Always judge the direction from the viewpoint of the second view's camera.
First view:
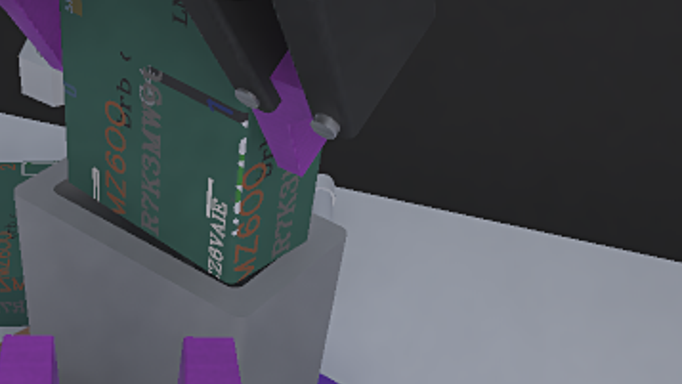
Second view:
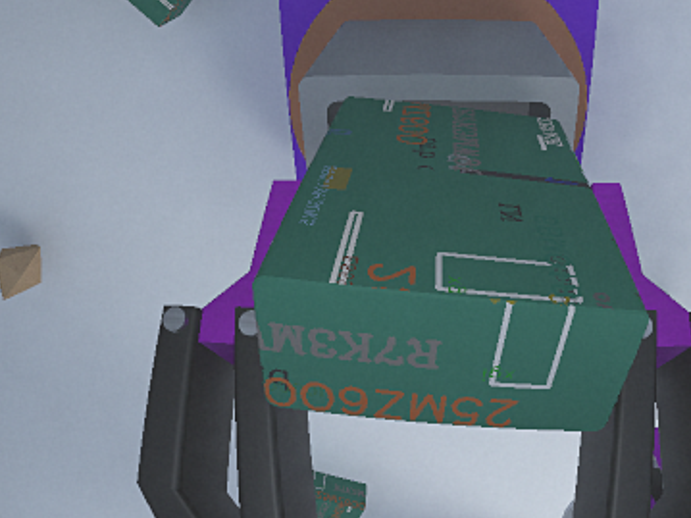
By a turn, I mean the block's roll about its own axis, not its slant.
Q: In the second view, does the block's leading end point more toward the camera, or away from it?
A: away
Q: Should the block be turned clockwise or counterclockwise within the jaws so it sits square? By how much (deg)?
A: 6 degrees counterclockwise
